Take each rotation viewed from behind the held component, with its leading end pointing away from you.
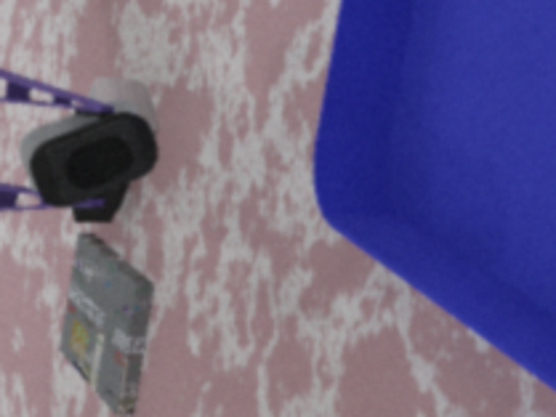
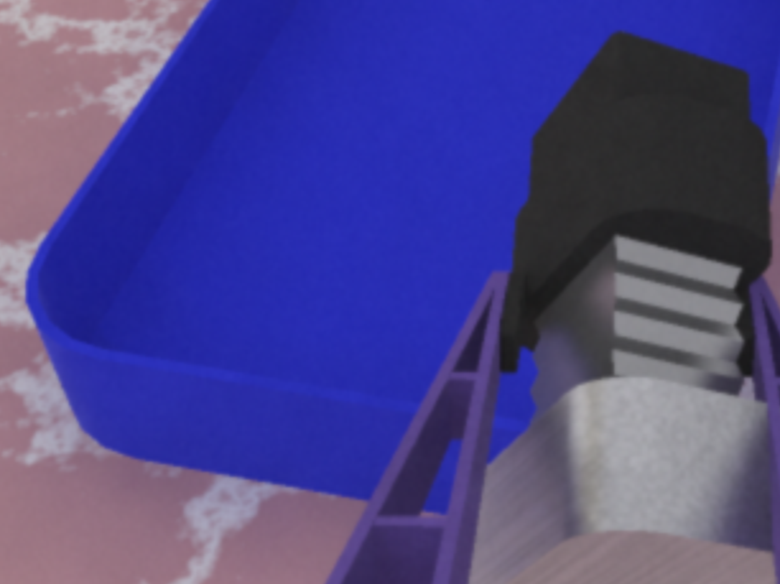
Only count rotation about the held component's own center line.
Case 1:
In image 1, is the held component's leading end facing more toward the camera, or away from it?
Toward
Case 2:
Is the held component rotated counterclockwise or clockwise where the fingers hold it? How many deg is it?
26° clockwise
